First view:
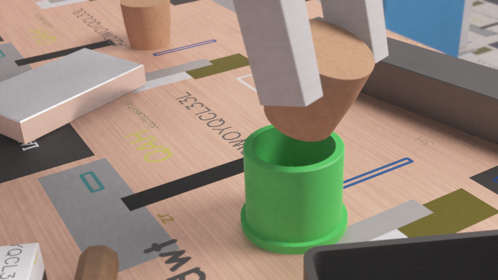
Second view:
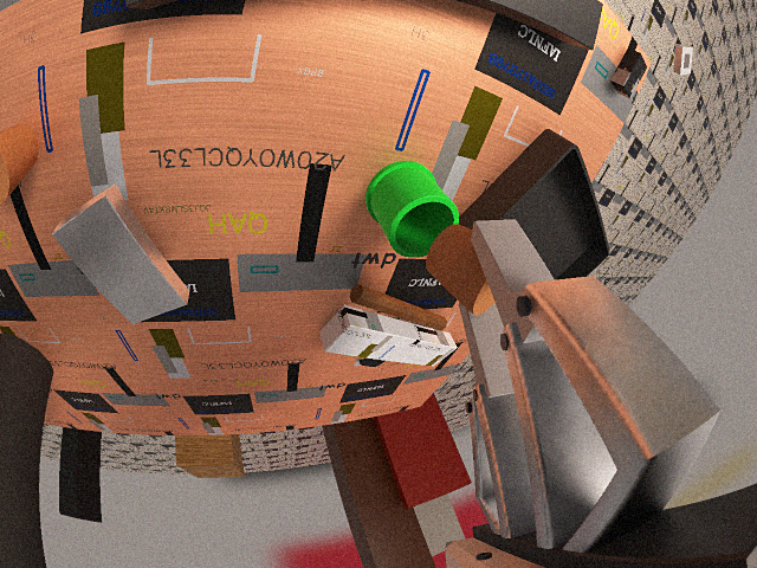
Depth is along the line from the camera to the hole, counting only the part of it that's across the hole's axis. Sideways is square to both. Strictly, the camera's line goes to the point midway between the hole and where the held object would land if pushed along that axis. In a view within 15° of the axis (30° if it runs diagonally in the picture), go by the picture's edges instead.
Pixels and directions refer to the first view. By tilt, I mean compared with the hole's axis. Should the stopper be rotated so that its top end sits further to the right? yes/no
no

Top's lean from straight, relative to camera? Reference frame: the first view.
12° toward the camera.

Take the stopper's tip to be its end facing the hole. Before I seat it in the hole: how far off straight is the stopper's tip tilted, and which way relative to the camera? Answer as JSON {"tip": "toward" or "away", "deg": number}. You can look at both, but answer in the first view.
{"tip": "away", "deg": 12}

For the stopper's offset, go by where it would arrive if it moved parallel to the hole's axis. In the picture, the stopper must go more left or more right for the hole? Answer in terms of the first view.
More left

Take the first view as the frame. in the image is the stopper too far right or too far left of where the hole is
too far right

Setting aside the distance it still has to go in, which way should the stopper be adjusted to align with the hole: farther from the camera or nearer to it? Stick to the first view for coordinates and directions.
Farther

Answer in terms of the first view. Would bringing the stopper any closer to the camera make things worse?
Yes
